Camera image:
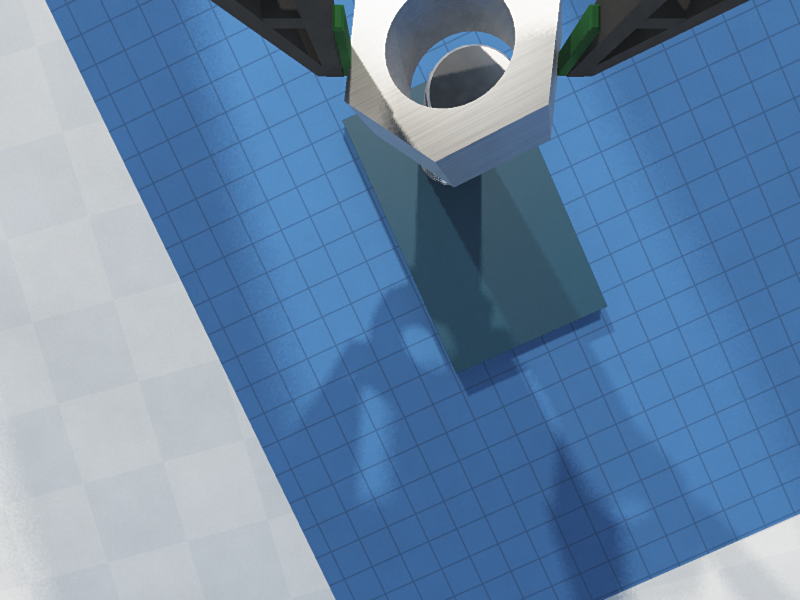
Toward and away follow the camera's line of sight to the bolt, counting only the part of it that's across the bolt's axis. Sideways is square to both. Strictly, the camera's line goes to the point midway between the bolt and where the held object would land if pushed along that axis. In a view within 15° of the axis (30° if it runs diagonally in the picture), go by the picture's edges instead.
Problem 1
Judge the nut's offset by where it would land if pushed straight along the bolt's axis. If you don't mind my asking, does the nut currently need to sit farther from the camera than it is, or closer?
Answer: farther
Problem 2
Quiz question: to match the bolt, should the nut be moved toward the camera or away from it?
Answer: Away from it
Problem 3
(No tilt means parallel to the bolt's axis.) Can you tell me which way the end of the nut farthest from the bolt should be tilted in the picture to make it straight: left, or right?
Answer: Right
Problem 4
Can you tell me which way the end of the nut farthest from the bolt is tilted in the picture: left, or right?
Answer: Left
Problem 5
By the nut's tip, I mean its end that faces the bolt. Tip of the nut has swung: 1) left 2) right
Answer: 2
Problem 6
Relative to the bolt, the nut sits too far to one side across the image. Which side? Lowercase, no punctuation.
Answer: left
